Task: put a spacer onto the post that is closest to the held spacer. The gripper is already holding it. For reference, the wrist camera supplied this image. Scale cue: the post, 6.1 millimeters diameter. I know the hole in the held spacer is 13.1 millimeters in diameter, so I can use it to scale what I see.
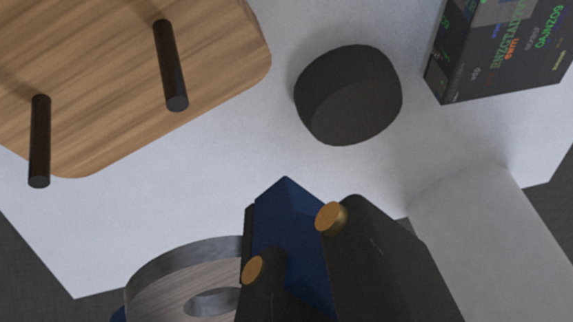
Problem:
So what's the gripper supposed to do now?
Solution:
It's lined up and straight, so push it straight on.
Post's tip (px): (177, 104)
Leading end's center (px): (212, 281)
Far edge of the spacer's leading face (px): (218, 314)
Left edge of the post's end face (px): (166, 106)
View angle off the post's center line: 46°
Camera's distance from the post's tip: 14.1 cm
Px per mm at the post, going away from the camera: 2.7
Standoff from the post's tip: 50.5 mm
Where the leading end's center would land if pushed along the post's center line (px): (177, 104)
